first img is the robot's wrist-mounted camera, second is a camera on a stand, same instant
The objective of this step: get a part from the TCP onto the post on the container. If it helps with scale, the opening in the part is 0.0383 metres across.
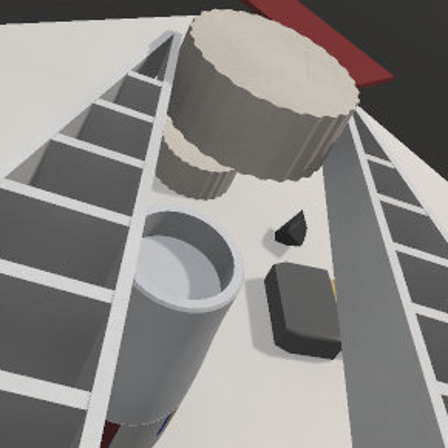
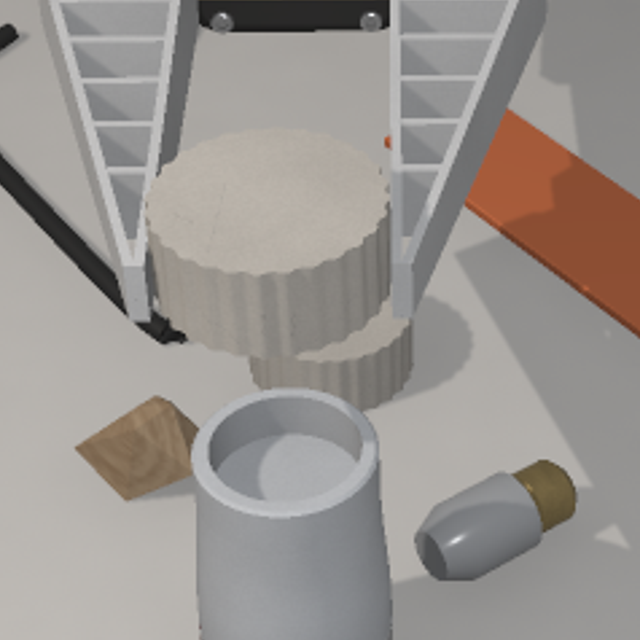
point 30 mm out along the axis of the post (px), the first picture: (222, 173)
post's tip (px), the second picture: (285, 447)
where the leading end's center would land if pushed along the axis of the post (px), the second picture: (285, 459)
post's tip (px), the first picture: (182, 252)
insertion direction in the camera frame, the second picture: [-0.01, 0.77, 0.64]
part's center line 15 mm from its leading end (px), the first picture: (270, 71)
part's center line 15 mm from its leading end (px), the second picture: (268, 214)
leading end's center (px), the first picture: (245, 120)
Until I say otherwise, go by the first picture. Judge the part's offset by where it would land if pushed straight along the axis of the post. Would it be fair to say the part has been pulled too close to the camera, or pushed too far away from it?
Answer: pushed
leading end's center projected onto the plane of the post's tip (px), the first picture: (183, 243)
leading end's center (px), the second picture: (274, 279)
